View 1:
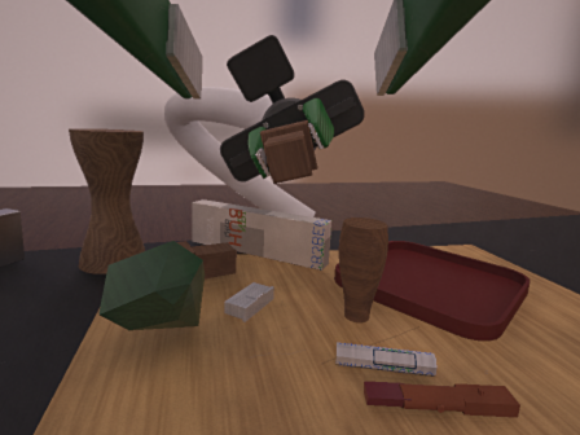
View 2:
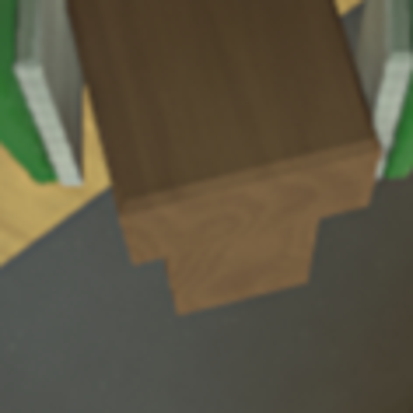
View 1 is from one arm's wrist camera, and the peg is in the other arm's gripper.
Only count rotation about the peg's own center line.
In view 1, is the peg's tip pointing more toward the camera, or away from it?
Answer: Toward

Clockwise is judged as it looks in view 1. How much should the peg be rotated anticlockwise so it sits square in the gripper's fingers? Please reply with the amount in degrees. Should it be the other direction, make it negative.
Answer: +14.0
